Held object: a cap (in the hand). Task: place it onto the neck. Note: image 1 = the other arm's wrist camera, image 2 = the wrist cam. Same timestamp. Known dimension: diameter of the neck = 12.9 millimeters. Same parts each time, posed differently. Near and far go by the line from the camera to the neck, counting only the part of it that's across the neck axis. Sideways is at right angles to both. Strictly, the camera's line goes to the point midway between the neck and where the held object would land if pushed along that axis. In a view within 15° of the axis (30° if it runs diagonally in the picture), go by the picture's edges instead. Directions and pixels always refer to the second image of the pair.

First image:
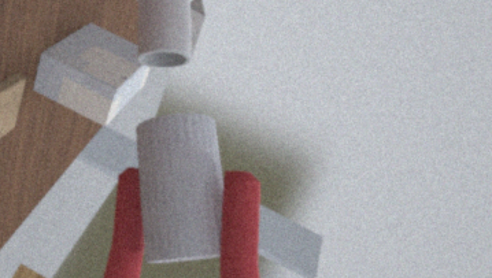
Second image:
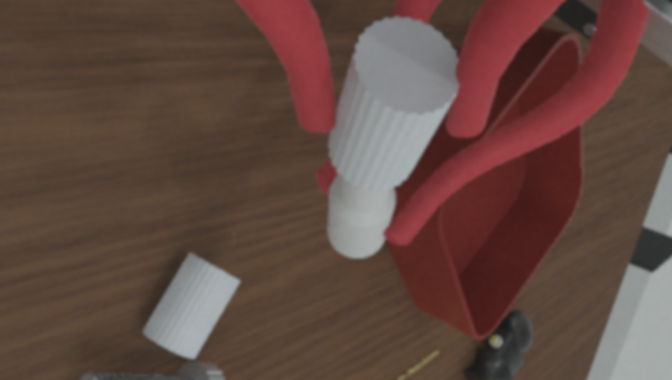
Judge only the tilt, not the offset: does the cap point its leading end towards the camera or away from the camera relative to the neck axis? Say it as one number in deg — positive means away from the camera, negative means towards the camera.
-2

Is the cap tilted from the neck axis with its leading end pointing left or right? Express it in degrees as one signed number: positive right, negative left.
-7

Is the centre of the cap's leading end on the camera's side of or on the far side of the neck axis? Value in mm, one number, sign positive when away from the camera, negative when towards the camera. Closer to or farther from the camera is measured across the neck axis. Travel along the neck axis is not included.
-4.9
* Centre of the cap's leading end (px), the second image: (372, 150)

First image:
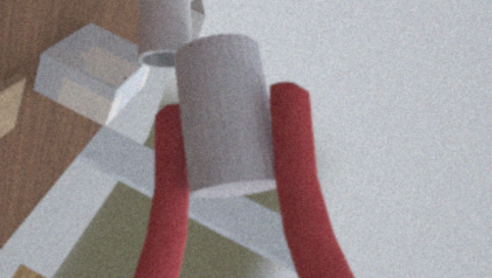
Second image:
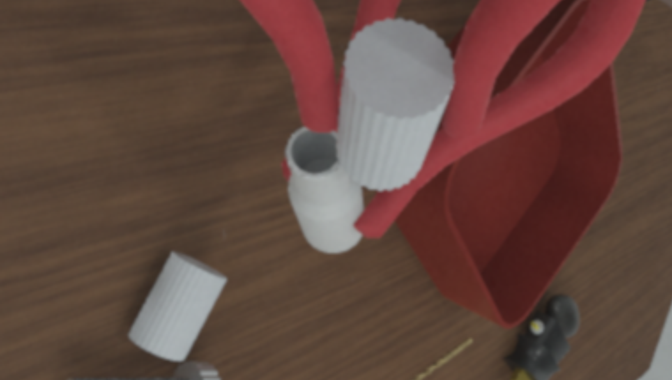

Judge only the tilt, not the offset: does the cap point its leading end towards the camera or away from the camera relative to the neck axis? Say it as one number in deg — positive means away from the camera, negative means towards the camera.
1

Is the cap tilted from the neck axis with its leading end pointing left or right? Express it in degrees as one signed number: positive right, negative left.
-7

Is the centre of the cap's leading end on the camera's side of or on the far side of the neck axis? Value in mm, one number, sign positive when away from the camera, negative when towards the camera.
-2.3
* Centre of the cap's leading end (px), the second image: (380, 149)

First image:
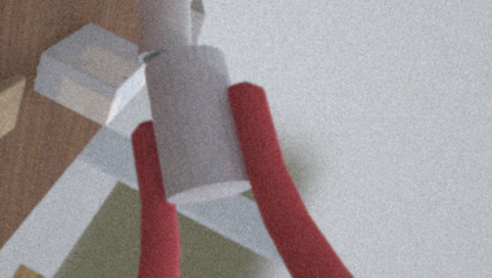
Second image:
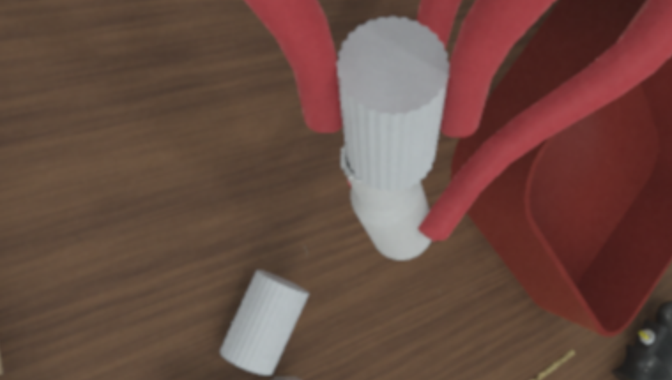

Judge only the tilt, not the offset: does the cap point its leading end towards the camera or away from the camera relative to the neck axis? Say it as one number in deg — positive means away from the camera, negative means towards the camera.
5

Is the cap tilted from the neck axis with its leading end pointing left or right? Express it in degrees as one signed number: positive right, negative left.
-10

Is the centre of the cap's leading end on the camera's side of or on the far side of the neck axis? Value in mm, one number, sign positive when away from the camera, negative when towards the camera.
-2.4
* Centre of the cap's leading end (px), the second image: (390, 150)

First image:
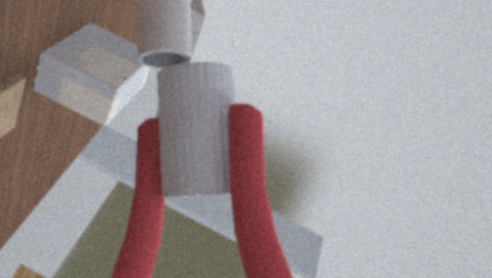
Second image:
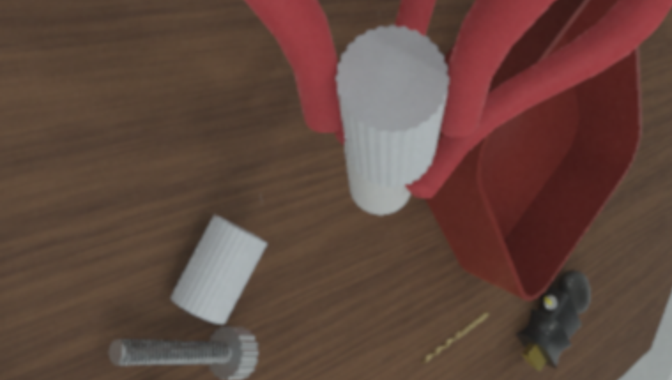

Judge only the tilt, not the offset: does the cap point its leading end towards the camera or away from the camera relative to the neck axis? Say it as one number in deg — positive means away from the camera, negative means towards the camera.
5

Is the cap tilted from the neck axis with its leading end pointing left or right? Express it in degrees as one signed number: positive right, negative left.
0

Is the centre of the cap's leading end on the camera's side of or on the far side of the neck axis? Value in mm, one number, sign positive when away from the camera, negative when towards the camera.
-9.4
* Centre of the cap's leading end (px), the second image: (391, 145)

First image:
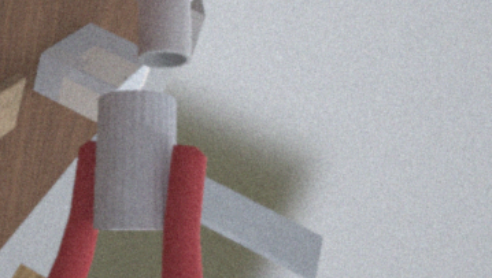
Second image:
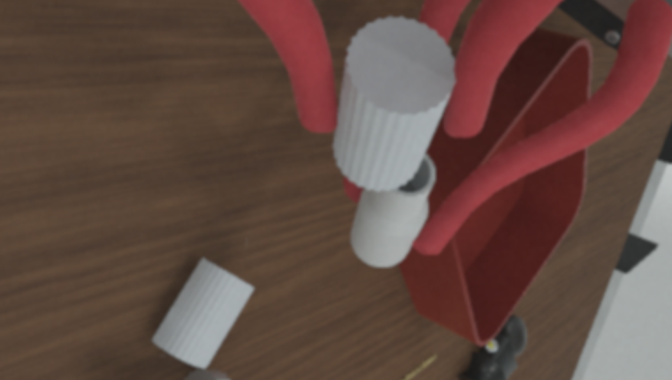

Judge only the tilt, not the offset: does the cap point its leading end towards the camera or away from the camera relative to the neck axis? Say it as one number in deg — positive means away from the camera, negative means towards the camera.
0

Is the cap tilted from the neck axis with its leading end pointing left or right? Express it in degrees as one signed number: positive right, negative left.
0

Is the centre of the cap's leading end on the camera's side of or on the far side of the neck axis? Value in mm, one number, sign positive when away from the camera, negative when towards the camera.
-2.5
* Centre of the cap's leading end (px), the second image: (377, 150)

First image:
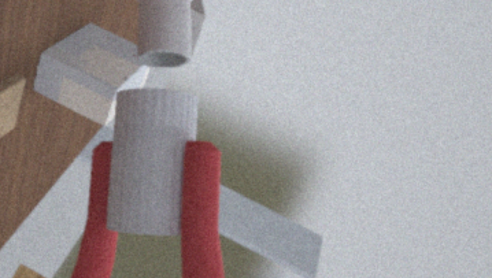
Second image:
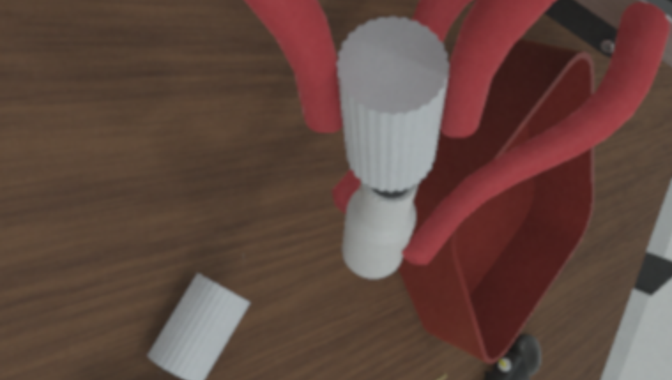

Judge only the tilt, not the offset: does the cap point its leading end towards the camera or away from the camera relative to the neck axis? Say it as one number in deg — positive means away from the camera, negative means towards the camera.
4

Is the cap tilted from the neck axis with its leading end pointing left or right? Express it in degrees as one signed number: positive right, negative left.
5

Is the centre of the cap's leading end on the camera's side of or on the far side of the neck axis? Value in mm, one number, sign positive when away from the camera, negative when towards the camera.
1.2
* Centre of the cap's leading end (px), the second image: (390, 150)
